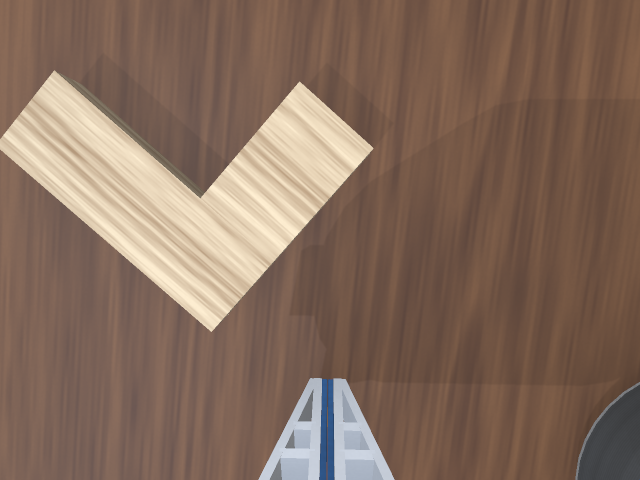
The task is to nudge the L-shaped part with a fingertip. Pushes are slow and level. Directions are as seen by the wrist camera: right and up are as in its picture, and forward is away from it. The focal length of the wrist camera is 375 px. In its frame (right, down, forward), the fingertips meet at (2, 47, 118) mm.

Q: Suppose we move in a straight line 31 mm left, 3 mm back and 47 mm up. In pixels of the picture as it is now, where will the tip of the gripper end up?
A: (226, 240)

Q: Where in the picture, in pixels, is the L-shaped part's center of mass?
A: (194, 194)

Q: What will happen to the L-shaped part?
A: It slides along with almost no turn.

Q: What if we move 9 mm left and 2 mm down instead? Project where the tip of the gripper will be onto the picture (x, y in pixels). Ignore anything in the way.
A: (298, 396)

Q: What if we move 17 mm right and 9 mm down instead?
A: (382, 417)
